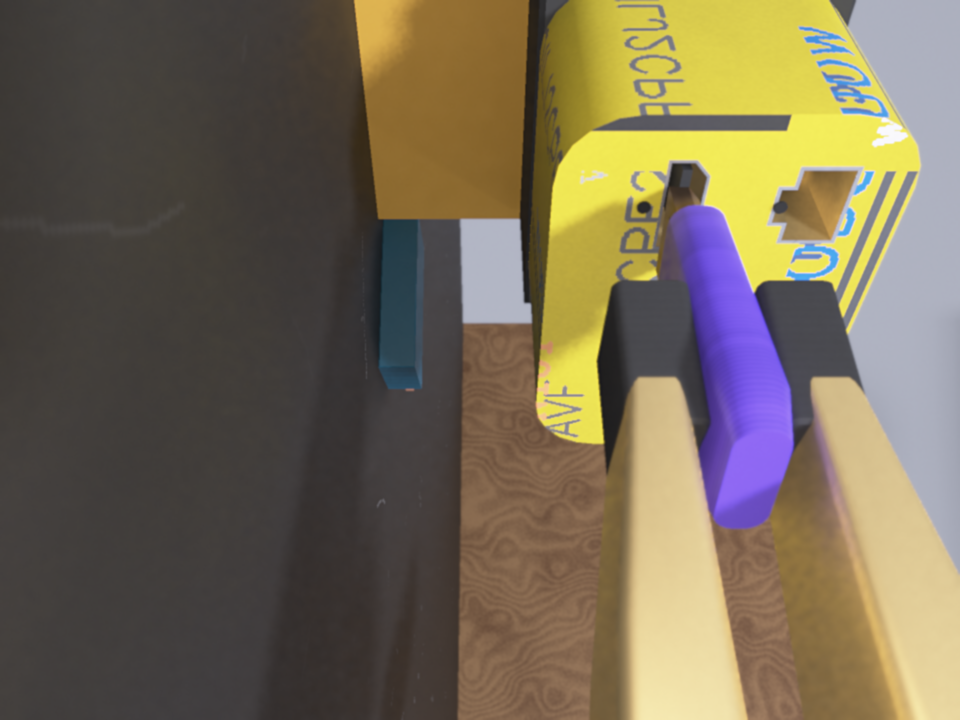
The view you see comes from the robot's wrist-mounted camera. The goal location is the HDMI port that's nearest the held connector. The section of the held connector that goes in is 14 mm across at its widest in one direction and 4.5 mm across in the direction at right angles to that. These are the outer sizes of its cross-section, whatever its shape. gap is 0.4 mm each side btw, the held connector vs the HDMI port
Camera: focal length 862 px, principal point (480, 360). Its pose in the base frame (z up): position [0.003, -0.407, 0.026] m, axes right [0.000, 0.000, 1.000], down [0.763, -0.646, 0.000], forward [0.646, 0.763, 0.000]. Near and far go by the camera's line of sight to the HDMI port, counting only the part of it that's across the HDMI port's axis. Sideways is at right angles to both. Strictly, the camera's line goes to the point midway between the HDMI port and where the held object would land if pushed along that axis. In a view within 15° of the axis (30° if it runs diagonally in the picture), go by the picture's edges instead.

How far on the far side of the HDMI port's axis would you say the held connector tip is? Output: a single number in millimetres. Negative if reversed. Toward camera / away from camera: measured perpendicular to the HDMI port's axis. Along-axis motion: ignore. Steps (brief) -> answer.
Tip at (677, 229), HDMI port at (681, 206)
Gap along the axis ≈ 1.0 mm
Pushed straight in, it lands at (676, 224)
Its miss has a component of 16.2 px away from the camera
Scale that way ≈ 5.37 px/mm
Offset = 16.2 / 5.37 = 3.0 mm
Final answer: 3.0

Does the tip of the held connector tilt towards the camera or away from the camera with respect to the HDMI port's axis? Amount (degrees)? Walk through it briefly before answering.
Tip at (677, 229)
30 mm back along its center line: (717, 367)
If it were straight, that would be at (715, 388)
The difference has a component of 18.9 px towards the camera
At about 5.33 px/mm, that's 18.9 / 5.33 = 3.5 mm
Its back end leans asin(3.5 / 30) = 7° that way, so its tip points away from the camera
Final answer: 7 degrees away

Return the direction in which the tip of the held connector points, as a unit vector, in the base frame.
[-0.01, 1.00, 0.01]

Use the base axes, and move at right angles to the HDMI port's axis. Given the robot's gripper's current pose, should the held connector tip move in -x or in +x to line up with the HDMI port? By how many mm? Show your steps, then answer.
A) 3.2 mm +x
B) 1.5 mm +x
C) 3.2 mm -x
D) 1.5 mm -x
Move right ≈ 1.3 mm, along [-0.34, -0.05, 0.94]
Move away from the camera ≈ -3.0 mm, along [0.93, 0.12, 0.34]
x: 1.3 × -0.34 + -3.0 × 0.93 = -3.2 mm
Final answer: C

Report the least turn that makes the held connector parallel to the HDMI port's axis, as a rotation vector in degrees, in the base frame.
[-1, 0, 7]

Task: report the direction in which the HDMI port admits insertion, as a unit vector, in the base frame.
[-0.13, 0.99, 0.00]

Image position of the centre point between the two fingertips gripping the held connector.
(706, 323)

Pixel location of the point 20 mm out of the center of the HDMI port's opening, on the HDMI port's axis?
(706, 305)

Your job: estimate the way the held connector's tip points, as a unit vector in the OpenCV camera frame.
[0.01, -0.66, 0.75]

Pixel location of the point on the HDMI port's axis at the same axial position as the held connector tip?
(682, 210)
